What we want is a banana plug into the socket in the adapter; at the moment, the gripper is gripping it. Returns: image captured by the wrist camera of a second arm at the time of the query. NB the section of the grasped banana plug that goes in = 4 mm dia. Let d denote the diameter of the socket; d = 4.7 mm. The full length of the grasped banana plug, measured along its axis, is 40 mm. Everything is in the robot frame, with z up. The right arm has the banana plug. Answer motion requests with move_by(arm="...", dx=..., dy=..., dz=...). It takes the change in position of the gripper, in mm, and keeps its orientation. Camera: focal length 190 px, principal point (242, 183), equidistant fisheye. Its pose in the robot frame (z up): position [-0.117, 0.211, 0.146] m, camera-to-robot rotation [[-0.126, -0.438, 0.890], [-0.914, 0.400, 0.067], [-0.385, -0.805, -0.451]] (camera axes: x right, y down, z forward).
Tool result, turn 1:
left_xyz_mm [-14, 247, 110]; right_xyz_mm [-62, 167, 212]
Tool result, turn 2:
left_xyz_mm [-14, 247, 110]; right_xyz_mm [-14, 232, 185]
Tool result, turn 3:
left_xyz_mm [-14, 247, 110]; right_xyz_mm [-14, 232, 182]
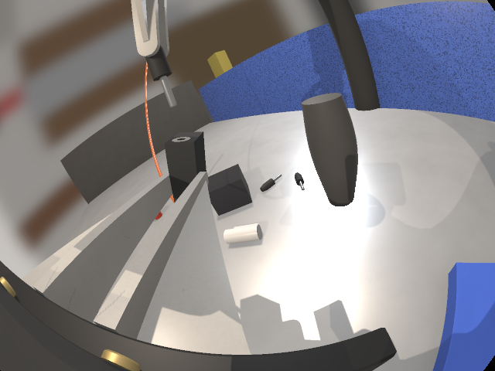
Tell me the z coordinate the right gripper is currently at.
182
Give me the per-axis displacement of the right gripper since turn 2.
[0, 0, -3]
